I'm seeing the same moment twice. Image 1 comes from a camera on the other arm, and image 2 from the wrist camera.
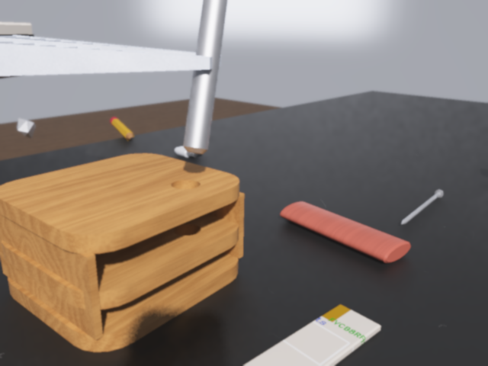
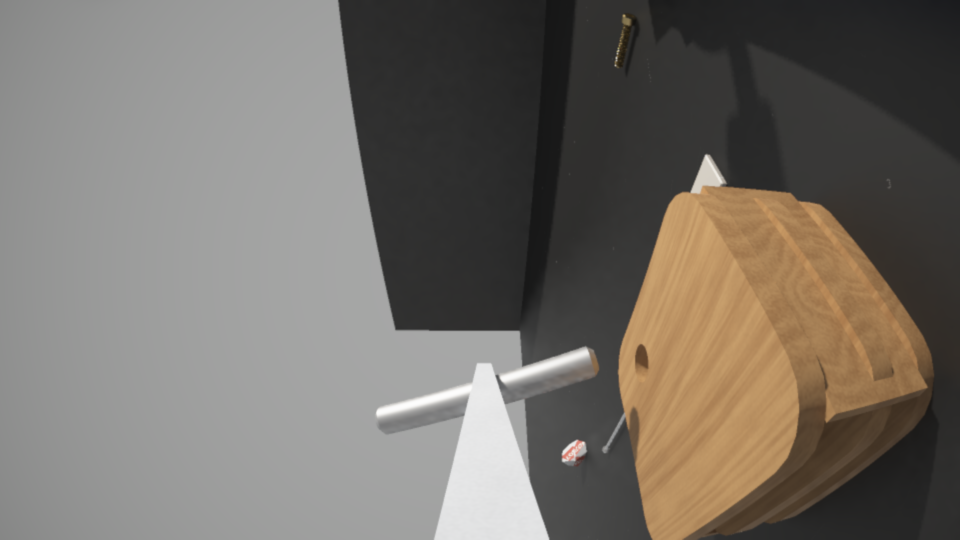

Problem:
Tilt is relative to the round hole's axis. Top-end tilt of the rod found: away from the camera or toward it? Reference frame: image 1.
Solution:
The top end is tilted 18° away from the camera.

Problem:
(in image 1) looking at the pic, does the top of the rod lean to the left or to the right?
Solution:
right

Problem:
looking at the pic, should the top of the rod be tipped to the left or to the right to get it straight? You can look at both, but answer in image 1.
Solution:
left

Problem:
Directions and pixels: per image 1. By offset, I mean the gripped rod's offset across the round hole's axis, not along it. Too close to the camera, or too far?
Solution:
Too close.

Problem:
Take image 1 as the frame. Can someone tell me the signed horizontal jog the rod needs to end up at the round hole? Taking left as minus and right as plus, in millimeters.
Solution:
-4.3 mm
